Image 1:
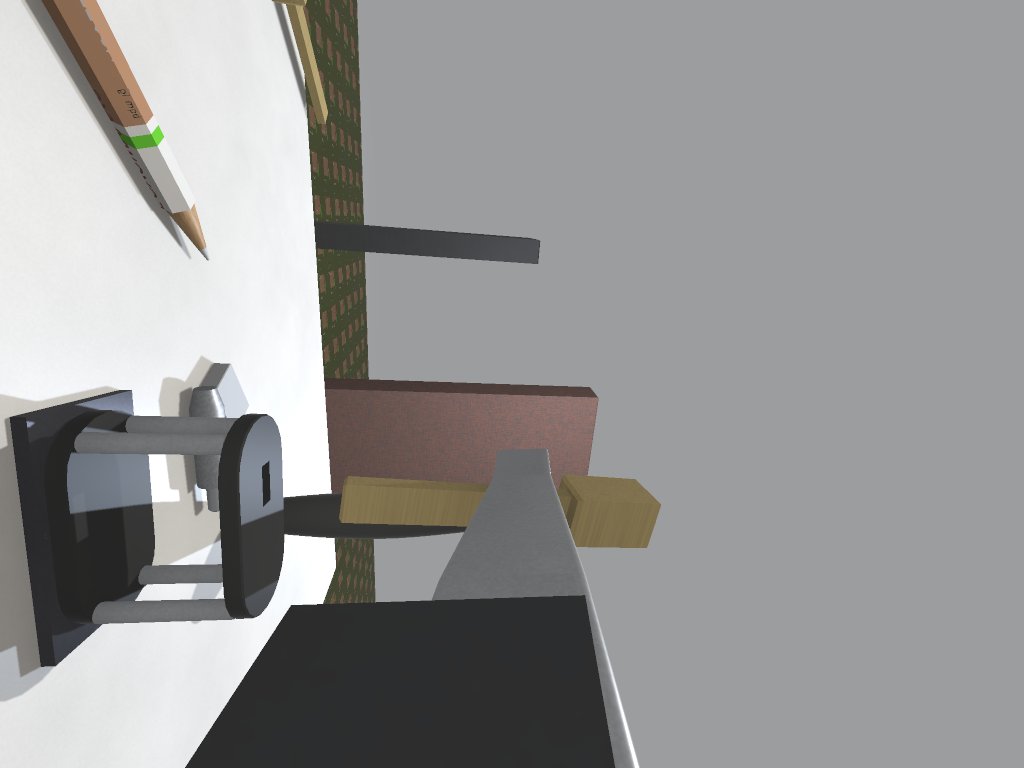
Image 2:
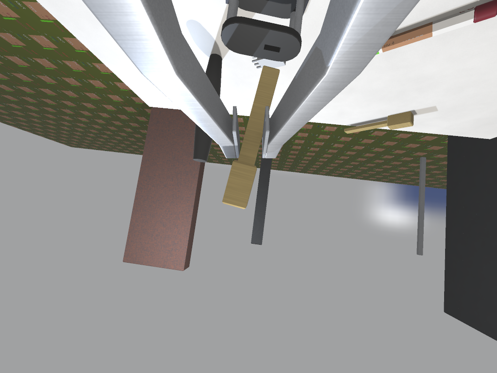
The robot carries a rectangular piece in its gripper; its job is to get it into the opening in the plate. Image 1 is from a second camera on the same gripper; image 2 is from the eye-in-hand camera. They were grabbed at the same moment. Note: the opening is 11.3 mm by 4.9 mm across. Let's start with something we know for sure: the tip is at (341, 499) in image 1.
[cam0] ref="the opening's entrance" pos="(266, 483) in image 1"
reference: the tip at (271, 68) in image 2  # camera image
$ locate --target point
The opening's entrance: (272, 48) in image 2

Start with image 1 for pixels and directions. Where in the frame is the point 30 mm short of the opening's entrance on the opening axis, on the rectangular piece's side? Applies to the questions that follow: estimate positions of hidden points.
(380, 484)
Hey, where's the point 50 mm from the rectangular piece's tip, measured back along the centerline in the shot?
(525, 507)
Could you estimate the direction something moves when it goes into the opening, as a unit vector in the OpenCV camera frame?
[-0.99, -0.03, -0.13]
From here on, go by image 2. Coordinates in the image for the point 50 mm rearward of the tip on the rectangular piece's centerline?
(251, 145)
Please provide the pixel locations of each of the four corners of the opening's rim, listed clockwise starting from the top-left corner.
(264, 44), (280, 47), (279, 52), (263, 49)
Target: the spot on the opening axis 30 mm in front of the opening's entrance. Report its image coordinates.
(267, 89)
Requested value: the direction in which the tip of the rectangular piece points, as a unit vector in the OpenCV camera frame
[0.26, -0.96, -0.04]
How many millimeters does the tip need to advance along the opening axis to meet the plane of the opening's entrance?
22 mm
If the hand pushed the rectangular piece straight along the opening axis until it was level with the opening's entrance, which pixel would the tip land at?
(275, 37)
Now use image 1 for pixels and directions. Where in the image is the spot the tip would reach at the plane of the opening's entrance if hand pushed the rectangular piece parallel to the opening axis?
(249, 499)
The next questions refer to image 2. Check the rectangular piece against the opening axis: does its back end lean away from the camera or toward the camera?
Away
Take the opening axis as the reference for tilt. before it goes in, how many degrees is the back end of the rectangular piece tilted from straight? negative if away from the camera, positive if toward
-8.8°
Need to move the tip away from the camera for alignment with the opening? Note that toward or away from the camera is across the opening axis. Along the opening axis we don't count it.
Yes
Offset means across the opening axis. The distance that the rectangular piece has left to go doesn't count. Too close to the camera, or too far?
Too close.
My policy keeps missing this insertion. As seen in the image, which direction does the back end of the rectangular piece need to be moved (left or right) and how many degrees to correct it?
Right, 8.2 degrees
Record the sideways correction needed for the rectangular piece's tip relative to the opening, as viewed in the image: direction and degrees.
Left, 8.2°
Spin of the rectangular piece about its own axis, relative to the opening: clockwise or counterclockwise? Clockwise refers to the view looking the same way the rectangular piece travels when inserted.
Counterclockwise
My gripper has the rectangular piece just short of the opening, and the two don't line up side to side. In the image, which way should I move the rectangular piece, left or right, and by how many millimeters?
Left, 1 mm
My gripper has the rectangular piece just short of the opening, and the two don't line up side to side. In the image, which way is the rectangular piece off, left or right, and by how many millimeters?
Right, 1 mm
